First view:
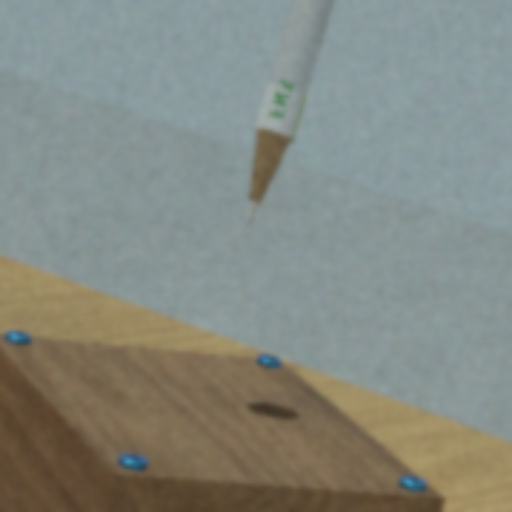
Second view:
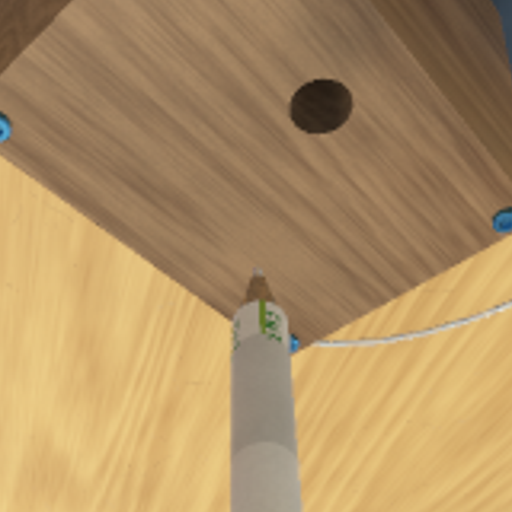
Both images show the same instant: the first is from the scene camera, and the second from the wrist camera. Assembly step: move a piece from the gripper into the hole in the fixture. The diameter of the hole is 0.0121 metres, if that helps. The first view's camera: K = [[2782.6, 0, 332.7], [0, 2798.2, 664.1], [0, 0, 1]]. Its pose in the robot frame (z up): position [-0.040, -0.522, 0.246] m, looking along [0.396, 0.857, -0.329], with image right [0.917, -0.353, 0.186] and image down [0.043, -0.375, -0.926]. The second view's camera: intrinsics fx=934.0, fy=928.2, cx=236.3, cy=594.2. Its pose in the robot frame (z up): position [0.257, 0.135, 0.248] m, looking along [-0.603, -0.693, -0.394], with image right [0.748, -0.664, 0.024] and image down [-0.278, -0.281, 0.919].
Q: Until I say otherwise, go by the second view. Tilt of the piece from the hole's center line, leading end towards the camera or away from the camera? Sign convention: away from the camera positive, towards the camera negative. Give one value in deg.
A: 22
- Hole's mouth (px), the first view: (273, 410)
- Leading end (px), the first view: (247, 225)
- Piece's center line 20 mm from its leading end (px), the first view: (273, 136)
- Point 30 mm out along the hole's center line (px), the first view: (298, 277)
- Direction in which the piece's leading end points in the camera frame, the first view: [-0.28, 0.96, -0.03]
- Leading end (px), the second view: (257, 268)
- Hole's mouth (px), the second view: (321, 107)
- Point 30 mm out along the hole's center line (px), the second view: (331, 227)
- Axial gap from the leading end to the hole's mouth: 38.4 mm
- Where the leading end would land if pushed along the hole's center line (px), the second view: (251, 111)
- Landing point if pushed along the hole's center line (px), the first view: (217, 395)
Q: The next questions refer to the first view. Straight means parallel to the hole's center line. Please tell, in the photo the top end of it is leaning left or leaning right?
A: right
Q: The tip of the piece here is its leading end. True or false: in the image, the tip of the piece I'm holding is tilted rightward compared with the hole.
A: False
